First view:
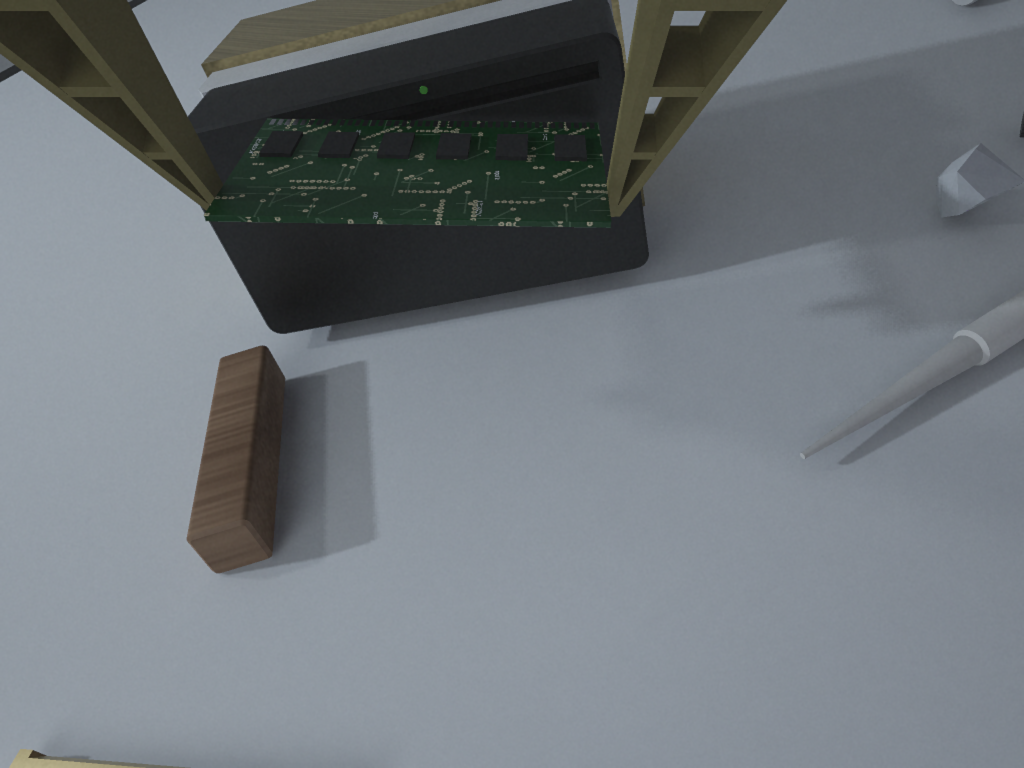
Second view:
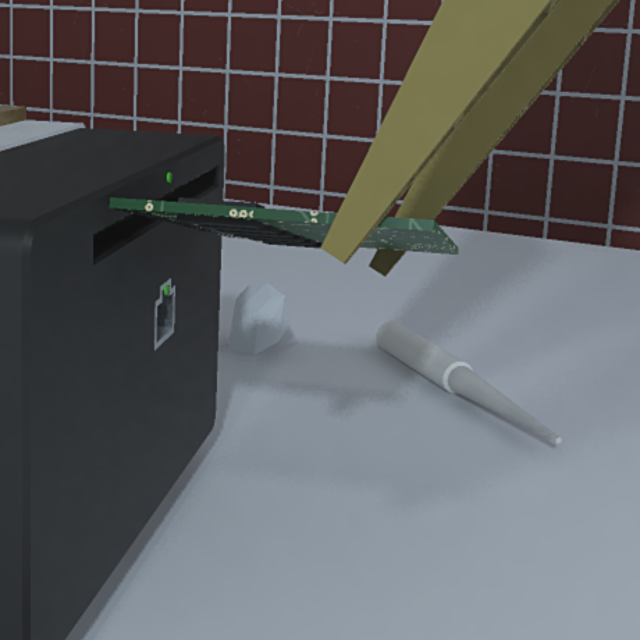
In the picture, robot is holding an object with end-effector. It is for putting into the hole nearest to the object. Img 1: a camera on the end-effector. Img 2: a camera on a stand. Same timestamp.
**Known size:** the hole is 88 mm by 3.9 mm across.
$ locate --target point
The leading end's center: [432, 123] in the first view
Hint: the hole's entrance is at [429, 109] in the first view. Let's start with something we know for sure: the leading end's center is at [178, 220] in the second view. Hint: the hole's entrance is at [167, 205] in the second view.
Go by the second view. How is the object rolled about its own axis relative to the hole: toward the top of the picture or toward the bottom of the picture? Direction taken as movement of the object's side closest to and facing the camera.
Up

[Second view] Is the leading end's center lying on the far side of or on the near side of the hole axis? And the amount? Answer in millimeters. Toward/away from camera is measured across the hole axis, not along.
0 mm

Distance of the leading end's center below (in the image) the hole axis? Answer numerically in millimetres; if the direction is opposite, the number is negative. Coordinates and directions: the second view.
3

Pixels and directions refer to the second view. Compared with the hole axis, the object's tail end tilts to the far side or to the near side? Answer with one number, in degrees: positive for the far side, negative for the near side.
-1

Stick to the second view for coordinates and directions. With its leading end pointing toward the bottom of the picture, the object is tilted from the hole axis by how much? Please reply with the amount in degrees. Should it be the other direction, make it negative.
0
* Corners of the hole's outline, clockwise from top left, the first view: [269, 139], [597, 63], [599, 78], [275, 152]
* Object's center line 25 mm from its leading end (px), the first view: [420, 167]
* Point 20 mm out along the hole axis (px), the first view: [422, 143]
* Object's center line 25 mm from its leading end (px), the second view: [310, 230]
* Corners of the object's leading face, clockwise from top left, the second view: [112, 198], [226, 229], [225, 236], [112, 208]
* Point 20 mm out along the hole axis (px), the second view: [272, 213]
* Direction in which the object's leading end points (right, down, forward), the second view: [-0.97, -0.08, 0.23]
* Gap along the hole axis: 2 mm
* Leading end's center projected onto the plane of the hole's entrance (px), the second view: [167, 220]
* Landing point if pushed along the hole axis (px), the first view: [433, 119]

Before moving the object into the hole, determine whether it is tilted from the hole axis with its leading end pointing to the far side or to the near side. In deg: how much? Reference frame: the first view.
0 degrees
